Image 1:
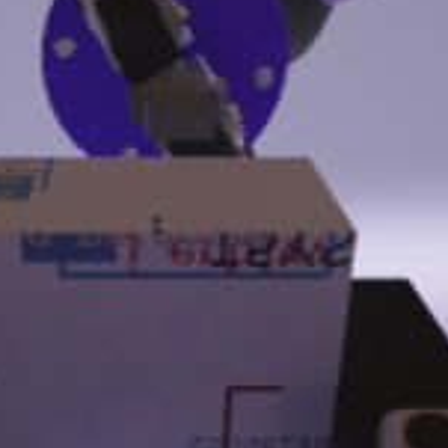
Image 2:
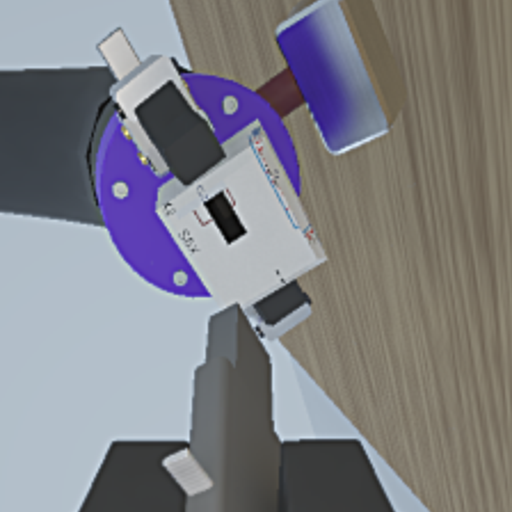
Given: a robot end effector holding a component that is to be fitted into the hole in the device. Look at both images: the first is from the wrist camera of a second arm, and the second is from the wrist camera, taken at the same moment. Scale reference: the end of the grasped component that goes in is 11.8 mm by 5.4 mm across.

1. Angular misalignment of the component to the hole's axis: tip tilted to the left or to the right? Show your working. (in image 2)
Tip at (240, 336)
30 mm back along its center line: (238, 447)
If it were straight, that would be at (253, 437)
The difference has a component of 15.9 px to the left
At about 7.37 px/mm, that's 15.9 / 7.37 = 2.2 mm
Its back end leans asin(2.2 / 30) = 4° that way, so its tip points to the right
=> right
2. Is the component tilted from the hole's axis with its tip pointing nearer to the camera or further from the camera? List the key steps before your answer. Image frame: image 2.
Tip at (240, 336)
30 mm back along its center line: (238, 447)
If it were straight, that would be at (253, 437)
The difference has a component of 8.7 px further from the camera
At about 6.05 px/mm, that's 8.7 / 6.05 = 1.4 mm
Its back end leans asin(1.4 / 30) = 3° that way, so its tip points nearer to the camera
=> nearer
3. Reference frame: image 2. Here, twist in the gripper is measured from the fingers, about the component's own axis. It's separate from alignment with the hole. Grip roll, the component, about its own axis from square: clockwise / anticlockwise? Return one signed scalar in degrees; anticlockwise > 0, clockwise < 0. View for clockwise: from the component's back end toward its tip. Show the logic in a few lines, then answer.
Across its tip, its midline runs from (227, 342) to (254, 329)
Square in the fingers, that would run from (225, 336) to (256, 336)
So it's rolled about 29° anticlockwise
=> 29
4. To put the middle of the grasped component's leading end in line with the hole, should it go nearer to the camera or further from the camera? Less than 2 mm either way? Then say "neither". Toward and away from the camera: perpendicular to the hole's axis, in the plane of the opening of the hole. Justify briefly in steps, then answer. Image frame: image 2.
Image 2: tip at (240, 336), hole at (225, 218)
Image 1: tip at (181, 124), hole at (190, 312)
Let g be the gap along the axis, d the offset away from image 2's camera, and s the offset to the right in image 2
s ≈ 0.3 mm
In image 2 it looks 18.4 mm out along the axis: 0.3 g + 0.95 d = 18.4
In image 1 it looks 33.0 mm out along the axis: 0.44 g - 0.23 d + 0.87 s = 33.0
Solving: g = 72.6 mm, d = -3.5 mm
=> further
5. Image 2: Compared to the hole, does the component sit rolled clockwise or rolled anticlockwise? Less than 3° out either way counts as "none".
none
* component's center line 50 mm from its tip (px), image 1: (165, 89)
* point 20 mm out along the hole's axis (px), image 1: (180, 243)
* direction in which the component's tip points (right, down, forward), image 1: [0.01, 0.41, -0.91]
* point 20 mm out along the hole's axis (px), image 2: (228, 246)
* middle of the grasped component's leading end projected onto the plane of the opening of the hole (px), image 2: (224, 203)
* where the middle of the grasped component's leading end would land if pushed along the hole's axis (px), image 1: (221, 298)
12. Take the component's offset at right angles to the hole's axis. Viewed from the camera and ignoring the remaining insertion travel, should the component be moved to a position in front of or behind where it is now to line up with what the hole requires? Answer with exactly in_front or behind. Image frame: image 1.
behind
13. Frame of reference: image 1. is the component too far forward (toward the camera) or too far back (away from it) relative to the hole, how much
too far forward, 1.0 mm
